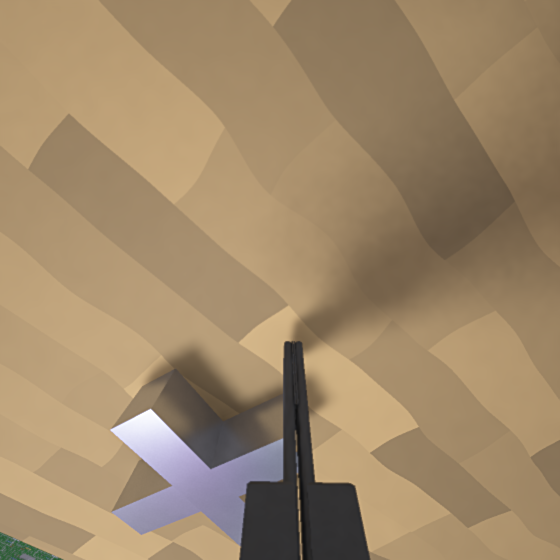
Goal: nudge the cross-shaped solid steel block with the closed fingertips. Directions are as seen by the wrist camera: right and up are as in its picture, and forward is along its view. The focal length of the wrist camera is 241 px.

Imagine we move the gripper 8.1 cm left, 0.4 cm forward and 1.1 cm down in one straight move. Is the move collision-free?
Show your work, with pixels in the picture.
Path of the gripper's tip: [292, 354] to [139, 372]
Height above the table: 0.8 cm to 0.8 cm
After 5.8 cm, a finger hits the cross-shaped solid steel block at [160, 419].
Answer: No

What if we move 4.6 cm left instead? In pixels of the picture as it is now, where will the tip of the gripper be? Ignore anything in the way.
[202, 354]

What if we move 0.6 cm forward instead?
[291, 351]

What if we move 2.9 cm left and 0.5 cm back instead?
[234, 357]
